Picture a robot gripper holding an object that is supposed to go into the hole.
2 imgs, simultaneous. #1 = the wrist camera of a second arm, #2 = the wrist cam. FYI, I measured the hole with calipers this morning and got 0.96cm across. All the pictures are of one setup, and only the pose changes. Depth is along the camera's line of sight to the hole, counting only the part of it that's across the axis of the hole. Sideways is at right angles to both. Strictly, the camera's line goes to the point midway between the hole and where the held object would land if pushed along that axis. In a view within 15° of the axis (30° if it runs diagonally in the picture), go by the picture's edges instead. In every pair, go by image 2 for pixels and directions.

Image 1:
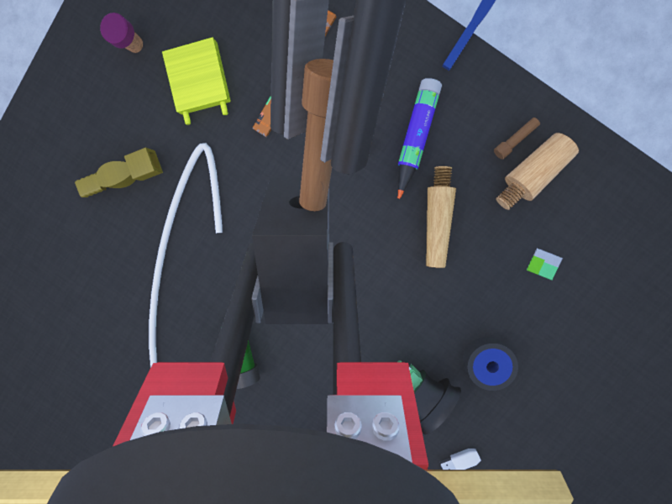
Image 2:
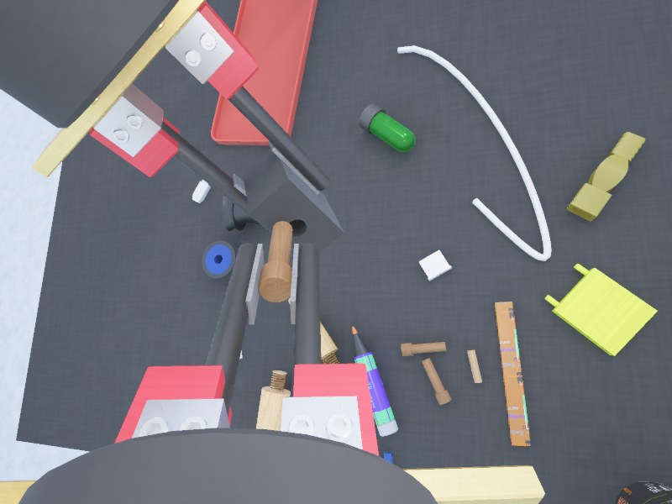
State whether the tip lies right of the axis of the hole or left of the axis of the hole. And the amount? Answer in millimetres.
Left, 6.3 mm
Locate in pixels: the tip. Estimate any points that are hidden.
(282, 229)
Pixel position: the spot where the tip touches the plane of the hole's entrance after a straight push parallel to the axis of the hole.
(281, 225)
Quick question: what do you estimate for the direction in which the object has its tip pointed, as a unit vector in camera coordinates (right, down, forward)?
[-0.05, -0.58, 0.82]
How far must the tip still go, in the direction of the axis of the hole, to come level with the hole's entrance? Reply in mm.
3.3 mm

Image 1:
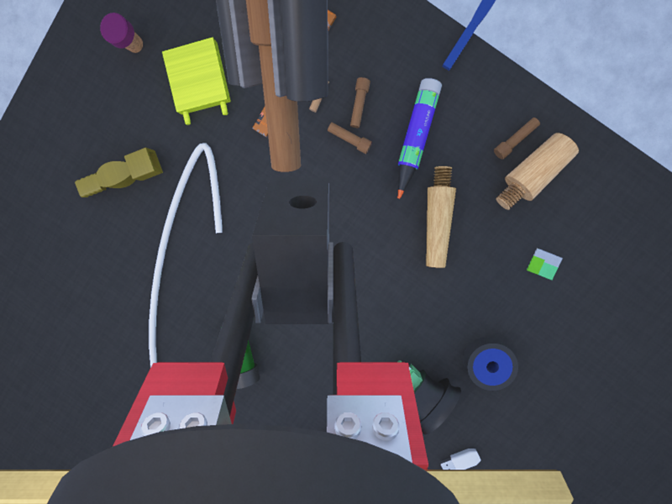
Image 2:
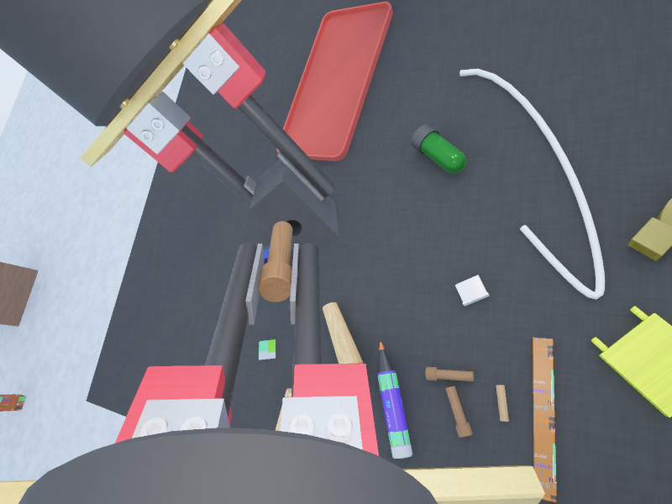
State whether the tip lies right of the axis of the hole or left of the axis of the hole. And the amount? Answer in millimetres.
Left, 4.5 mm
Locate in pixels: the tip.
(282, 229)
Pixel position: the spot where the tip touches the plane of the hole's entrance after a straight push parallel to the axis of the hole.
(285, 212)
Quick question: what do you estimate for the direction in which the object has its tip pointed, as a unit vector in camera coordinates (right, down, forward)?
[-0.05, -0.57, 0.82]
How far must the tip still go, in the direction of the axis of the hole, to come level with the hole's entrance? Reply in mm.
17.2 mm

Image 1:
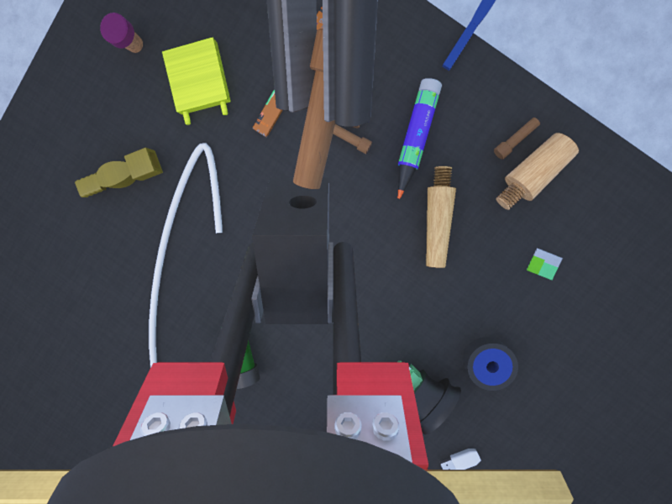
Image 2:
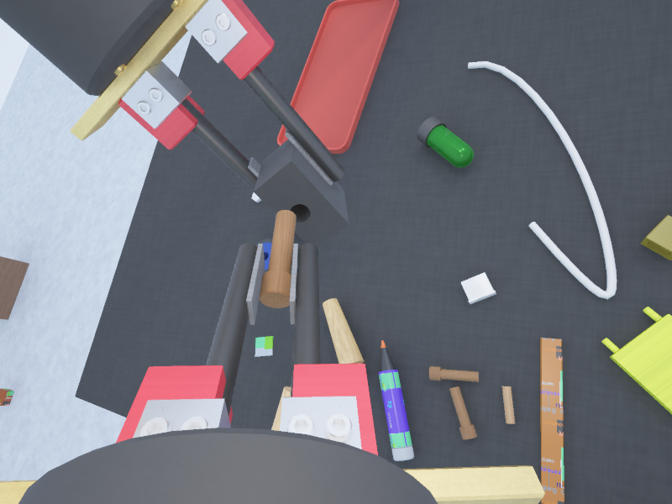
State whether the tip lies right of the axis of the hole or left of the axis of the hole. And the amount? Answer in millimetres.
Left, 6.0 mm
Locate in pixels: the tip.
(286, 216)
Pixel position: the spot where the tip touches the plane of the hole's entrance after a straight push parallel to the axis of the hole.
(287, 206)
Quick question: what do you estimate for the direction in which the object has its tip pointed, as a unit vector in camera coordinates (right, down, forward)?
[0.02, -0.80, 0.60]
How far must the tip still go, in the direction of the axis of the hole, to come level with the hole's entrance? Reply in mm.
9.7 mm

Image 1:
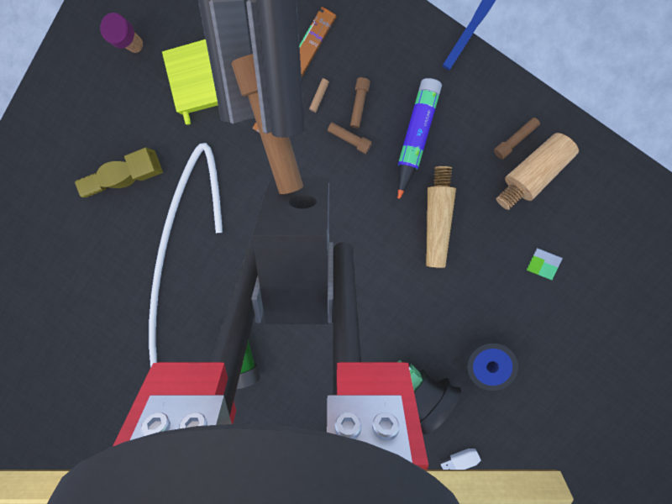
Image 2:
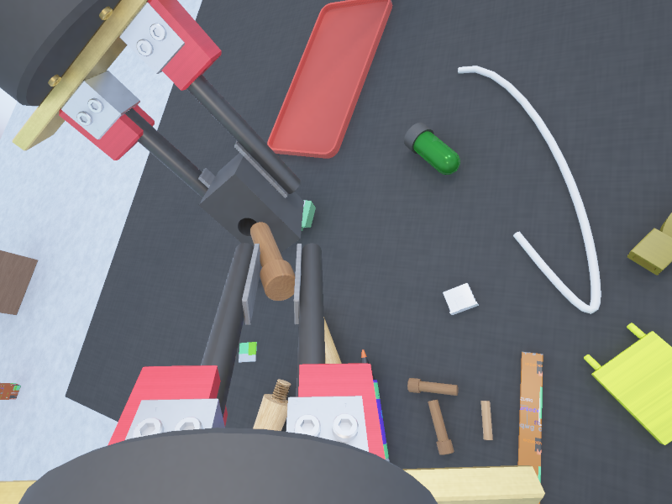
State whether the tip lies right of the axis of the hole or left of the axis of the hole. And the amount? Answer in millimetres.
Right, 5.4 mm
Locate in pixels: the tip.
(260, 230)
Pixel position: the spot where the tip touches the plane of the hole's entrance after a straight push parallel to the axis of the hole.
(260, 227)
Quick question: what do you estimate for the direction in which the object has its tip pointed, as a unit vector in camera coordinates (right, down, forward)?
[-0.34, -0.55, 0.77]
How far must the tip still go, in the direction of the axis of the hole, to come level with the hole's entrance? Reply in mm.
2.9 mm
